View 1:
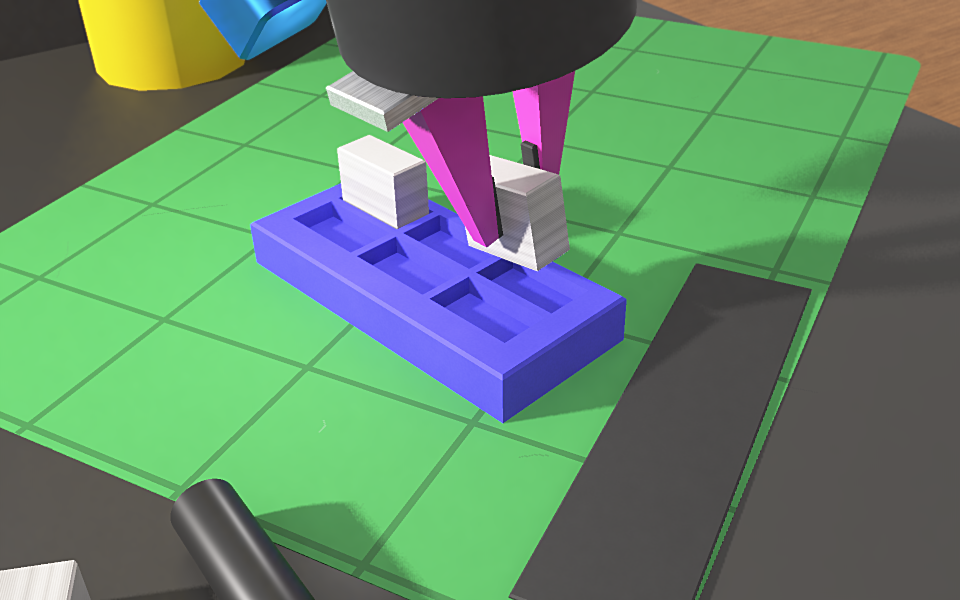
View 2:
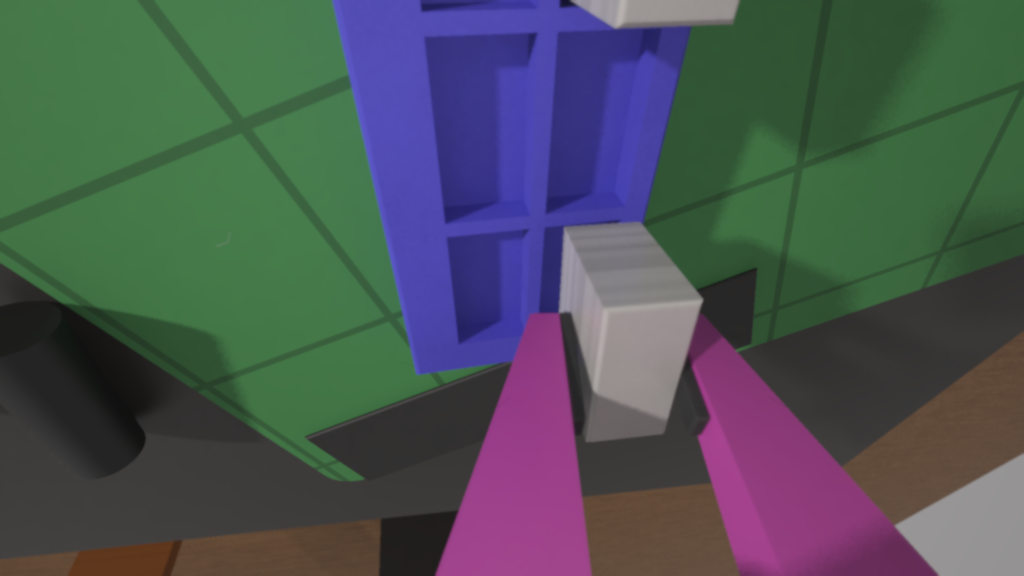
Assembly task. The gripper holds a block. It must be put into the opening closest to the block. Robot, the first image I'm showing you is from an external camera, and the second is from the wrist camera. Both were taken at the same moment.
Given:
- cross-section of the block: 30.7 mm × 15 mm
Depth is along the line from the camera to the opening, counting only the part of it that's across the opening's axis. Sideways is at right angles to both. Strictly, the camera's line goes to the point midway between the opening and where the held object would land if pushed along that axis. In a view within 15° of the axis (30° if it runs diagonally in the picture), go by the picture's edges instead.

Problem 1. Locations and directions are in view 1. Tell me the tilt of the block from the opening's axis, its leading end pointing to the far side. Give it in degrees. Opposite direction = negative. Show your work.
Leading end at [518, 249]
20 mm back along its center line: [509, 193]
If it were straight, that would be at [518, 194]
The difference has a component of 1.2 px to the far side
At about 1.58 px/mm, that's 1.2 / 1.58 = 0.8 mm
Its back end leans asin(0.8 / 20) = 2° that way, so its leading end points to the near side
Final answer: -2

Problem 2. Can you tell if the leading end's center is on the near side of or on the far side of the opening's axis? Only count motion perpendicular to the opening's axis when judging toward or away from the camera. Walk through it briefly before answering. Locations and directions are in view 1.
View 1: leading end at [518, 249], opening at [531, 281]
View 2: leading end at [594, 287], opening at [576, 281]
Let g be the gap along the axis, d the offset away from view 1's camera, and s the offset to the right in view 1
s ≈ -4.1 mm
In view 1 it looks 10.2 mm out along the axis: 0.83 g + 0.56 d = 10.2
In view 2 it looks 2.9 mm across the axis (right is positive): 0.94 d + 0.33 s = 2.9
Solving: g = 9.2 mm, d = 4.5 mm
Final answer: far side

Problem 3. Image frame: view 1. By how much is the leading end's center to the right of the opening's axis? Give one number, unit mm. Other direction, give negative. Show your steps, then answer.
Leading end at [518, 249], opening at [531, 281]
Gap along the axis ≈ 9.2 mm
Pushed straight in, it lands at [518, 273]
Its miss has a component of 12.7 px left
Scale that way ≈ 3.1 px/mm
Offset = 12.7 / 3.1 = 4.1 mm
Final answer: -4.1
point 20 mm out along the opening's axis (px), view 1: [531, 227]
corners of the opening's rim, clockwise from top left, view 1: [475, 272], [512, 251], [588, 290], [551, 313]
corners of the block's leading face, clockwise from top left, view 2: [566, 228], [635, 223], [616, 337], [559, 342]
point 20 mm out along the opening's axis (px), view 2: [604, 345]
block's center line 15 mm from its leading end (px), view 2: [616, 333]
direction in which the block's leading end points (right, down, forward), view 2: [-0.12, -0.56, 0.82]
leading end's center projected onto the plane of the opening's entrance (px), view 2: [581, 261]

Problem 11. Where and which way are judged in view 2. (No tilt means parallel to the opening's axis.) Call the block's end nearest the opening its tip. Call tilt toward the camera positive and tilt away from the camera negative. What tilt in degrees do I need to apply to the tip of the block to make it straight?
+8°
